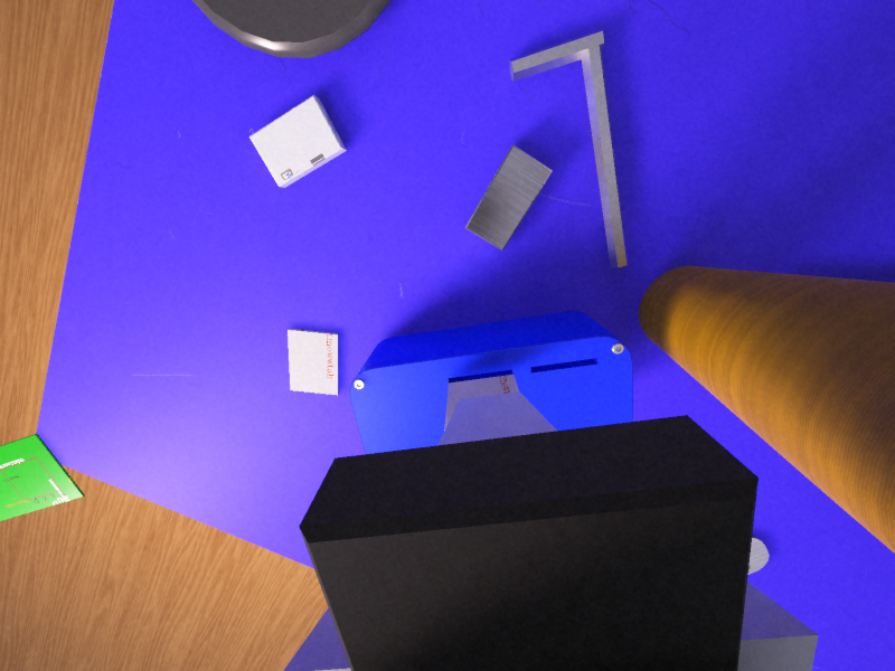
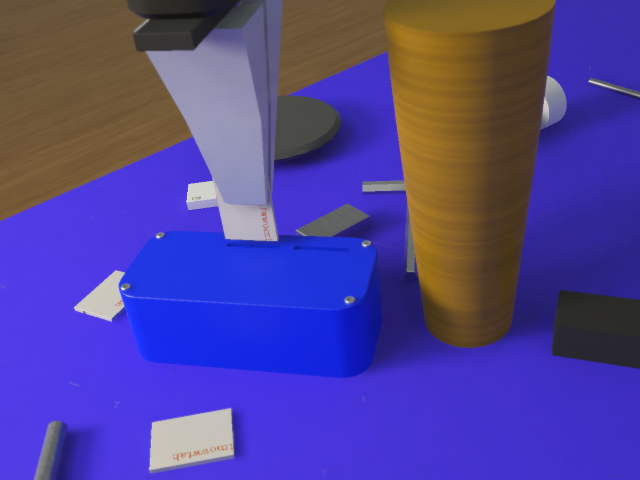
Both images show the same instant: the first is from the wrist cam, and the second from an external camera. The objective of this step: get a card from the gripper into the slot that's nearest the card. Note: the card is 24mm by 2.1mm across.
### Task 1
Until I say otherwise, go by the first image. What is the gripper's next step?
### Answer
It's lined up and straight, so slide it straight in.
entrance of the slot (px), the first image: (480, 376)
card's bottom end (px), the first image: (481, 381)
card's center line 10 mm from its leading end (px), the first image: (482, 393)
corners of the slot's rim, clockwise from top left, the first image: (448, 378), (512, 369), (513, 375), (449, 384)
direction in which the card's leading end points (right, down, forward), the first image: [0.04, -0.31, 0.95]
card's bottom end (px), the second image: (252, 239)
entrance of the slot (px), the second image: (253, 245)
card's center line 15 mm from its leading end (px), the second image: (246, 210)
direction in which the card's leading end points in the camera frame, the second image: [0.11, 0.82, 0.56]
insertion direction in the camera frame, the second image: [0.11, 0.82, 0.56]
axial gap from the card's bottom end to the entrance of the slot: 3.7 mm
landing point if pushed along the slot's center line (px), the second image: (253, 245)
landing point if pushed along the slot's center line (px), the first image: (480, 376)
